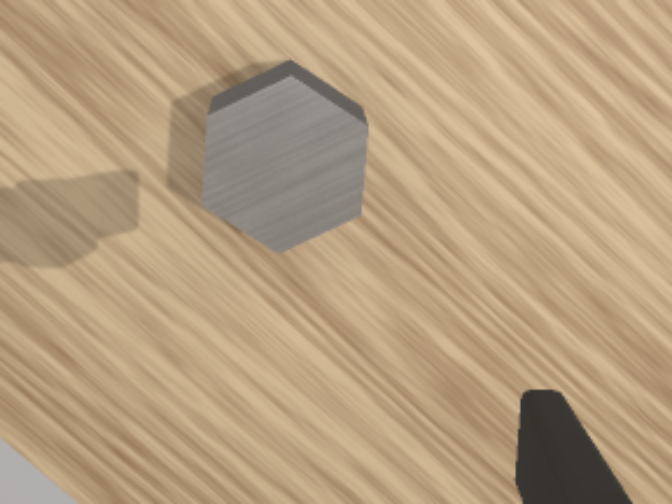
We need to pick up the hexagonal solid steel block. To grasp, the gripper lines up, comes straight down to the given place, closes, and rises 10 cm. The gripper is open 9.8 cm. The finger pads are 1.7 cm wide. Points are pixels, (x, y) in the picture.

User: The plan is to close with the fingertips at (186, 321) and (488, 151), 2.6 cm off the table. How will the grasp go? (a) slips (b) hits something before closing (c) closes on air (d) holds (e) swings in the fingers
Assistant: c
